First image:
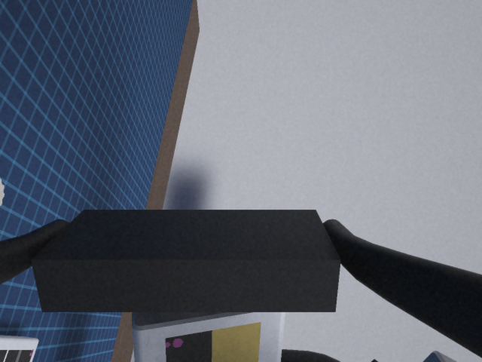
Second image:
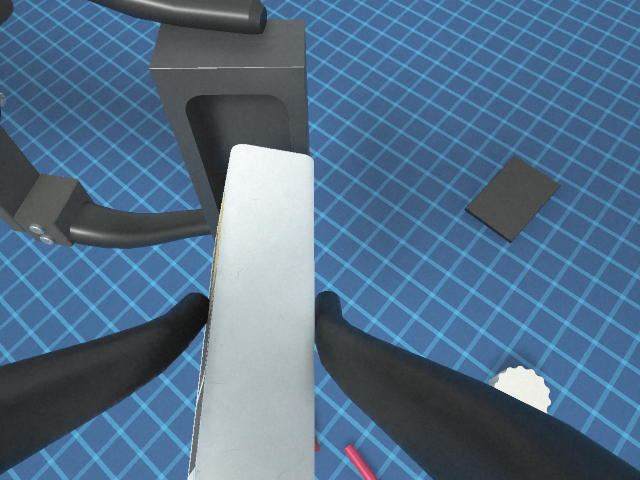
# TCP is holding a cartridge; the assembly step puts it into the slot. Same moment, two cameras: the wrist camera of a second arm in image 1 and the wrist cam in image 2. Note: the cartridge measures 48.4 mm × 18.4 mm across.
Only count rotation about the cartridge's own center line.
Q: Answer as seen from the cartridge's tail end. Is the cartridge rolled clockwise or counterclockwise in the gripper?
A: clockwise
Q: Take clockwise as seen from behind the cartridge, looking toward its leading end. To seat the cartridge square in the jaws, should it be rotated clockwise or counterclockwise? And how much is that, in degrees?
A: counterclockwise, 16°
